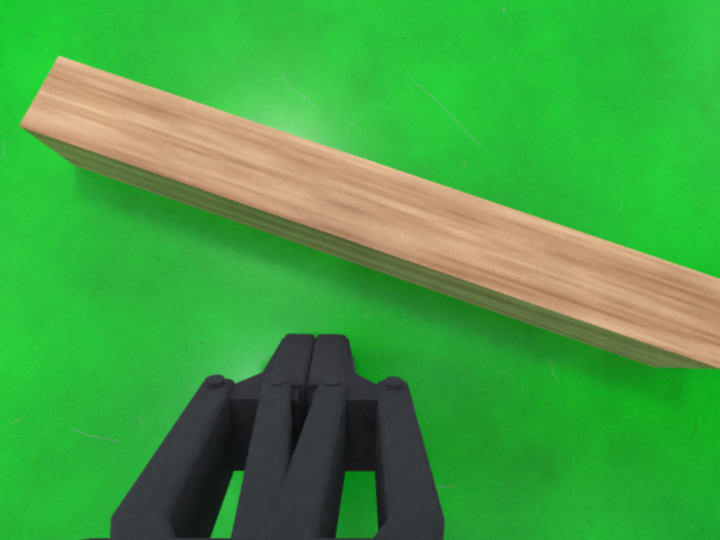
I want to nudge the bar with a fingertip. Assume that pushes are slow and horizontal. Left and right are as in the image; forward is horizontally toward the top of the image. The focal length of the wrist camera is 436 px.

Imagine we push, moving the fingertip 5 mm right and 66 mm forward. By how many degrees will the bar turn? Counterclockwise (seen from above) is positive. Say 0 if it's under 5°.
-16
